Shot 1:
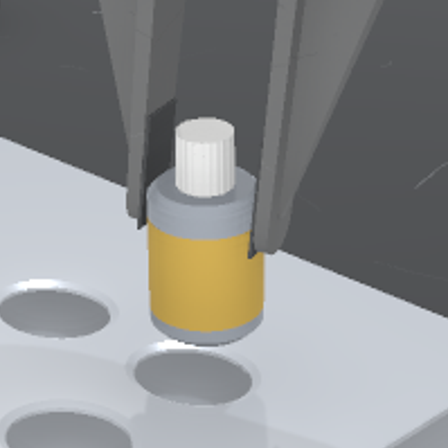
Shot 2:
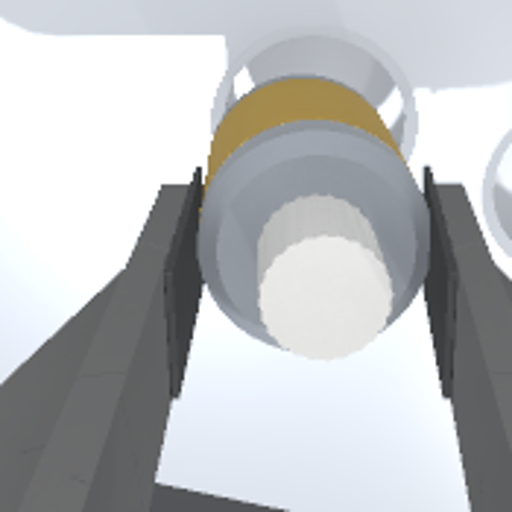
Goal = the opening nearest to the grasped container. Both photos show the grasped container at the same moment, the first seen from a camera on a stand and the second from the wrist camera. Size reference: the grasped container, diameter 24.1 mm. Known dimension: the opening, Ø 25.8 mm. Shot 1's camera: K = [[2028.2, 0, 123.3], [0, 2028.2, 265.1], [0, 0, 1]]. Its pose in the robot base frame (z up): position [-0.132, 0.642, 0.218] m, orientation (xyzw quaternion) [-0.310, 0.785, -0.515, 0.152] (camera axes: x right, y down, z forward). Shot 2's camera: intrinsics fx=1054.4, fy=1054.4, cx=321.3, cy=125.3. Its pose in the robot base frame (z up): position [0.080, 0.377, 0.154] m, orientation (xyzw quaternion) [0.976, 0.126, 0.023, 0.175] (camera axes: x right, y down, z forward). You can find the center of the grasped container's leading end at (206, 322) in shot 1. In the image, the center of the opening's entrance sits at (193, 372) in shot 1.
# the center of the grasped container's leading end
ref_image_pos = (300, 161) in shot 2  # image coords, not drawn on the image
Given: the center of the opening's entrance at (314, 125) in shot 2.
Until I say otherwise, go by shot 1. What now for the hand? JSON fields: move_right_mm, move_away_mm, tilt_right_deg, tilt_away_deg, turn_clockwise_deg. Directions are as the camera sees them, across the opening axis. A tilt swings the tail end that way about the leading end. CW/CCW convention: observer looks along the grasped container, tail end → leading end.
{"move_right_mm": -1.7, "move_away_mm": 0.1, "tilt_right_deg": 6, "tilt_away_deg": 5, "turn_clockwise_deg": 0}
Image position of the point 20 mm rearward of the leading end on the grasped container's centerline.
(206, 239)
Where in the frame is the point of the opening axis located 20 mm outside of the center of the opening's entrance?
(202, 289)
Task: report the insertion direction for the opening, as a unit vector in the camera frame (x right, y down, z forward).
[-0.08, 0.90, 0.42]
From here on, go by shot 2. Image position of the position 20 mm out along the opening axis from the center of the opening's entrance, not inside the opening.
(313, 181)
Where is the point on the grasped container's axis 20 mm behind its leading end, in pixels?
(309, 210)
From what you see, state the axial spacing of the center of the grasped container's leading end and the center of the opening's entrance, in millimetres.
12.4
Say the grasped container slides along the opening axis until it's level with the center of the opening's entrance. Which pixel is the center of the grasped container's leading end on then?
(302, 128)
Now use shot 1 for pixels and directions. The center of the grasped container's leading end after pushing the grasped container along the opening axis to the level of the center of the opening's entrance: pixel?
(201, 373)
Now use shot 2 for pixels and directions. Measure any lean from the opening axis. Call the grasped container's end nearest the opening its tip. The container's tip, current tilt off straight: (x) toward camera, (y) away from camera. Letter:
y
